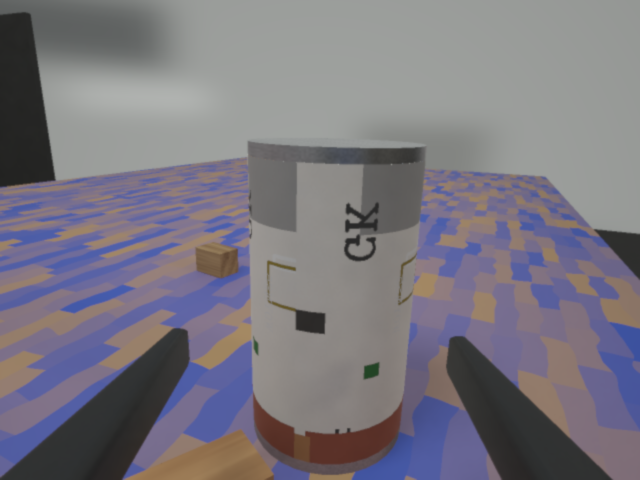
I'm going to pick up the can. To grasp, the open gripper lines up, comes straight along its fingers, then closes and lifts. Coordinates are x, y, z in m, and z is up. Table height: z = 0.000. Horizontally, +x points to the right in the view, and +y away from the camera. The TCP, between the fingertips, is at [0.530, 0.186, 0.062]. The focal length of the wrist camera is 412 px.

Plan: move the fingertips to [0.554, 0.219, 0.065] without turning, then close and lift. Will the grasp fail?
Yes.

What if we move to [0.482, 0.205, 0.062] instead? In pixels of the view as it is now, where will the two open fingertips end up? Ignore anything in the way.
[66, 314] and [292, 320]

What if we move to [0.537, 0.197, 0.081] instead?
[217, 275] and [467, 282]
